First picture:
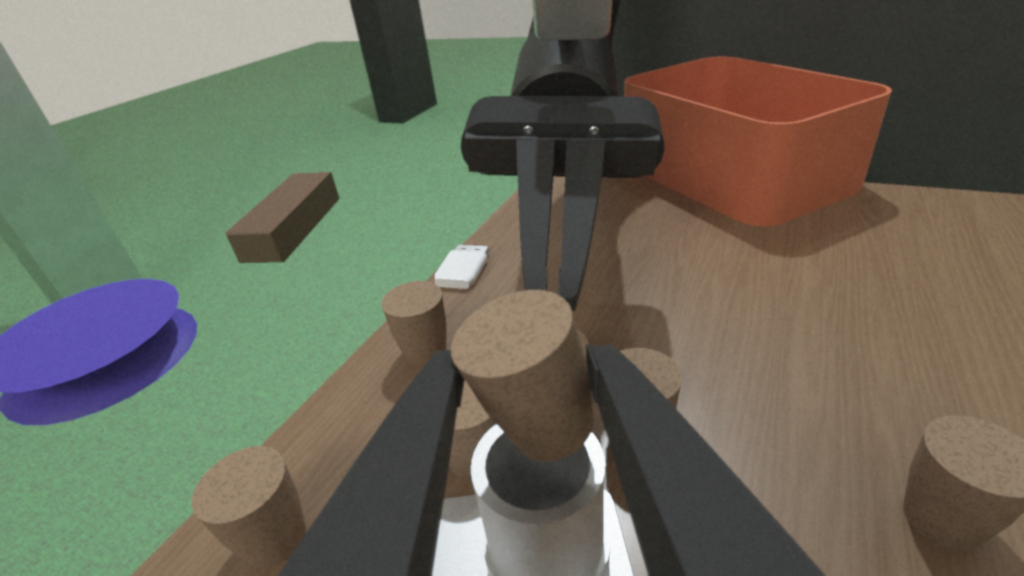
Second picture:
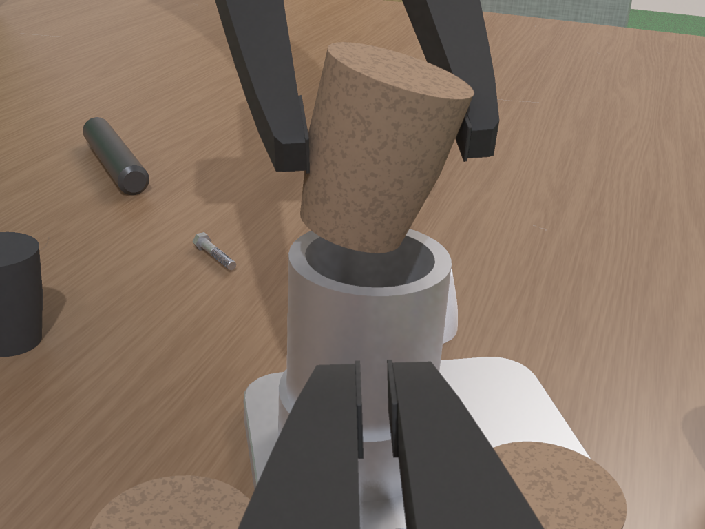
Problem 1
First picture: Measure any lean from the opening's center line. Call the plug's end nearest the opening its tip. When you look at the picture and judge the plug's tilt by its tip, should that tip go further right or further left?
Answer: The tip should go further left.
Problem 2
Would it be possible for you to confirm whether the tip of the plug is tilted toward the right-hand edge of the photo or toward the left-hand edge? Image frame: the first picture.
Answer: It is tilted toward the right-hand edge.
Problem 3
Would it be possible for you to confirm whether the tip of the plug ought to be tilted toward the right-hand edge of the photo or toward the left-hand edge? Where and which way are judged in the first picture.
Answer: It ought to be tilted toward the left-hand edge.
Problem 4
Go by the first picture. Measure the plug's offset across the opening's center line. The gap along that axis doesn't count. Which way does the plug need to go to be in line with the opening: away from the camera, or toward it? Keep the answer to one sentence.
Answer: It needs to go toward the camera.
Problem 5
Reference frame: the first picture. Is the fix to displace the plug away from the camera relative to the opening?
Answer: No
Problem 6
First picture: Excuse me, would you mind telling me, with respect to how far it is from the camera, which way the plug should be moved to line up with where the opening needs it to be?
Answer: Nearer the camera
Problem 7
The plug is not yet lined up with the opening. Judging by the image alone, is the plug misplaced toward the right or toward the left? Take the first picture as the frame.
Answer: Toward the right
